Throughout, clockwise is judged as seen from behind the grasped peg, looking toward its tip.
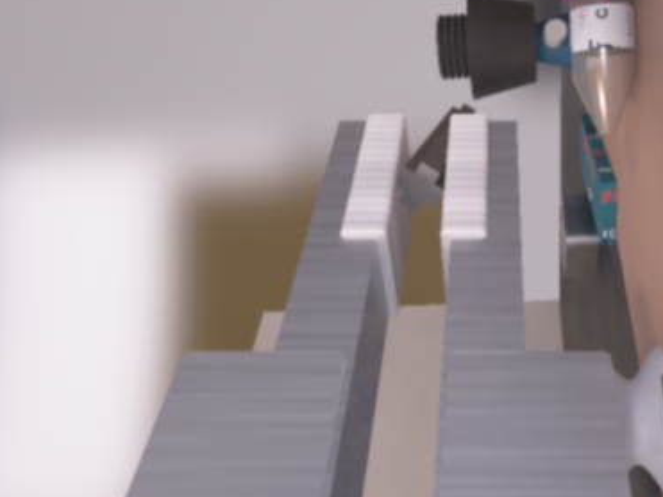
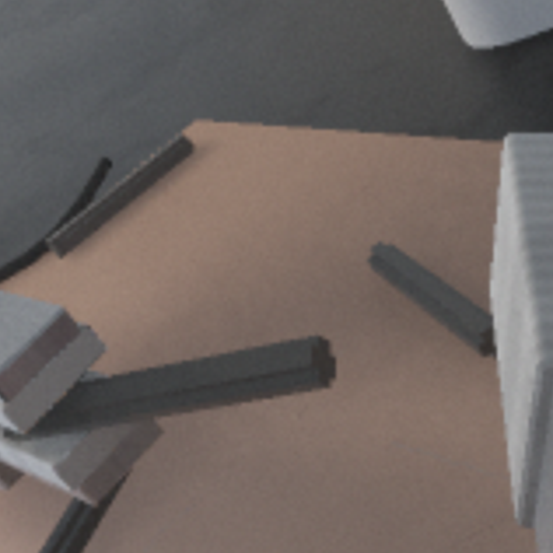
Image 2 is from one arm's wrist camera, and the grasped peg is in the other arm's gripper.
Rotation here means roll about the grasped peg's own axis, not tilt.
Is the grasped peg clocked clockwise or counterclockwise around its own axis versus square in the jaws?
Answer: clockwise
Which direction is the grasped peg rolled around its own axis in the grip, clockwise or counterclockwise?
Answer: clockwise
